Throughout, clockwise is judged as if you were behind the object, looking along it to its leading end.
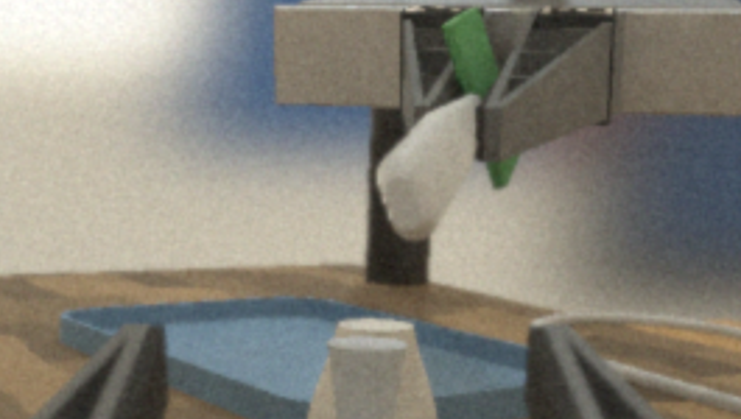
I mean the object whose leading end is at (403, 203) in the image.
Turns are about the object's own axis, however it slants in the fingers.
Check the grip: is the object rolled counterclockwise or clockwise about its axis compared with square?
Clockwise
